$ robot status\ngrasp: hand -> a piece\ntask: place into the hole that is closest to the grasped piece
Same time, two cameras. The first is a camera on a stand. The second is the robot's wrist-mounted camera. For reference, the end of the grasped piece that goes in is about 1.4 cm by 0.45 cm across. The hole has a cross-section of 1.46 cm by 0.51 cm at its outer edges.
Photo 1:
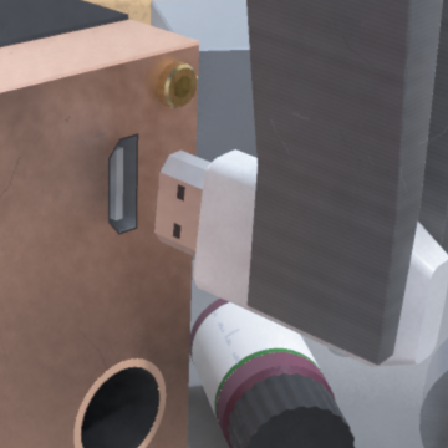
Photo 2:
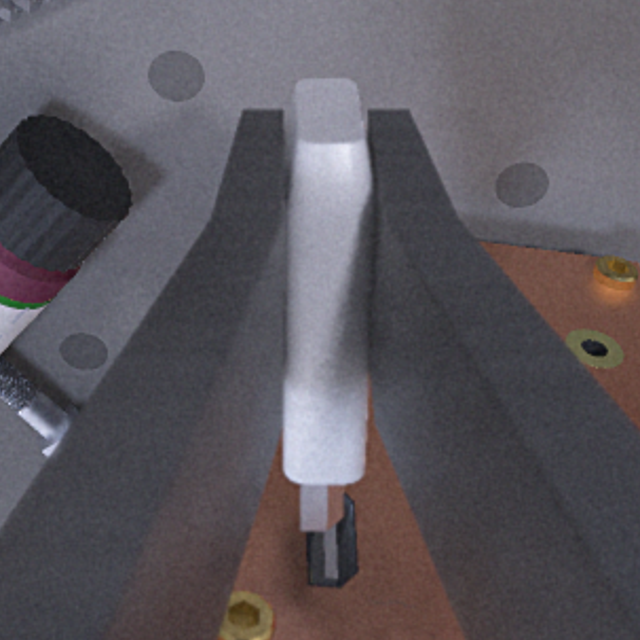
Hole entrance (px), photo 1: (123, 186)
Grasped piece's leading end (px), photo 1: (165, 197)
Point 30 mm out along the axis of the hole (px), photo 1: (271, 249)
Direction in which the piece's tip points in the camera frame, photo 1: [-0.79, -0.35, 0.51]
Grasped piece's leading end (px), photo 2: (320, 487)
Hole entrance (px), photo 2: (331, 532)
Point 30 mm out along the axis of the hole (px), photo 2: (384, 328)
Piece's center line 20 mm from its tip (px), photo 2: (323, 336)
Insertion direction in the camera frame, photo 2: [-0.15, 0.81, 0.57]
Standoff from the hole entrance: 7 mm
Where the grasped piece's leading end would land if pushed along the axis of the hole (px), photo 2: (310, 528)
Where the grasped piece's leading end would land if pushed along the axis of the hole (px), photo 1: (135, 184)

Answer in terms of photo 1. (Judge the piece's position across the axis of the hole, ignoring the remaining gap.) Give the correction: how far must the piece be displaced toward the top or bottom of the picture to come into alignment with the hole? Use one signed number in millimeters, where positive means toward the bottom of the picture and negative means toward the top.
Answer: +1 mm

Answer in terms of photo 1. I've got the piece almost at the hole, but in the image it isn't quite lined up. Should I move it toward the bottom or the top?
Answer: bottom

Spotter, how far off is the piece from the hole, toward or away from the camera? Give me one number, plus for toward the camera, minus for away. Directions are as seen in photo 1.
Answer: -2 mm

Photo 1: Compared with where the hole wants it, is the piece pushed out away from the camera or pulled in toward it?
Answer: Pushed out

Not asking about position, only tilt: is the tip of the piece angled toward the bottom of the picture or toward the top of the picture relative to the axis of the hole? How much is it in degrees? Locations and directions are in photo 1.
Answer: 0°

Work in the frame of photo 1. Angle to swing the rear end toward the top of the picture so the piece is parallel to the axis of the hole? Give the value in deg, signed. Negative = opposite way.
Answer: 0

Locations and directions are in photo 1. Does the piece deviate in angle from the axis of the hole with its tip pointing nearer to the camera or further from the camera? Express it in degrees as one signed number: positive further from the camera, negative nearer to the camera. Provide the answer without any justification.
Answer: -10

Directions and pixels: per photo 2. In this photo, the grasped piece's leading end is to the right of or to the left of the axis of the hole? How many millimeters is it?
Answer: 2 mm left

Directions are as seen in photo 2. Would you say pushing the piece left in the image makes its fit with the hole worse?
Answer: Yes
